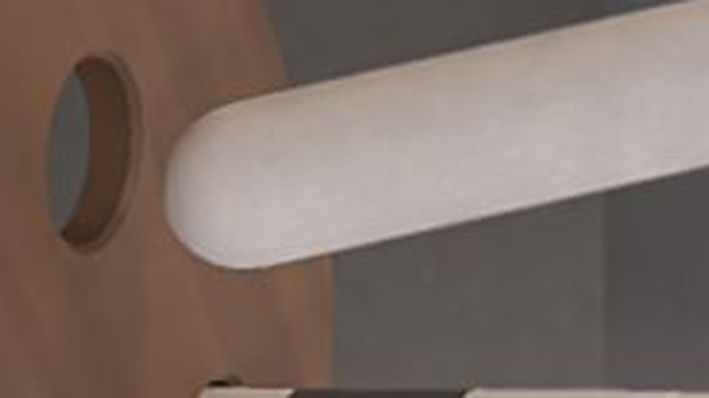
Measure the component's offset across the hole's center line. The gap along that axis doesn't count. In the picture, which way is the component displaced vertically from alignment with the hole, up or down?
Down
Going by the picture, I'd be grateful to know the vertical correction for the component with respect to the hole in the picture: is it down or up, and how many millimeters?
Up, 3 mm
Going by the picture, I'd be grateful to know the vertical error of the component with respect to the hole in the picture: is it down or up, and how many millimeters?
Down, 3 mm
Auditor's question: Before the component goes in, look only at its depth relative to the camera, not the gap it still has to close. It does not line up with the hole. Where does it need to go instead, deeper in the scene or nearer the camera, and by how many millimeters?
Nearer the camera, 3 mm
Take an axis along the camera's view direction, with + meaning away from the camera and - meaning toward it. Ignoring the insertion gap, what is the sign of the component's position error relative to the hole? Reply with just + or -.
+
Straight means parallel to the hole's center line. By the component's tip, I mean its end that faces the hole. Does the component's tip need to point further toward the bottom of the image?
No
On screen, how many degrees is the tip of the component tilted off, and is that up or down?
13.3°, down
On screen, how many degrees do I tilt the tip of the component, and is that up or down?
13.3°, up
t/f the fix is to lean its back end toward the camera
true
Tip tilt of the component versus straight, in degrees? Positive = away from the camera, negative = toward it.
-3.6°
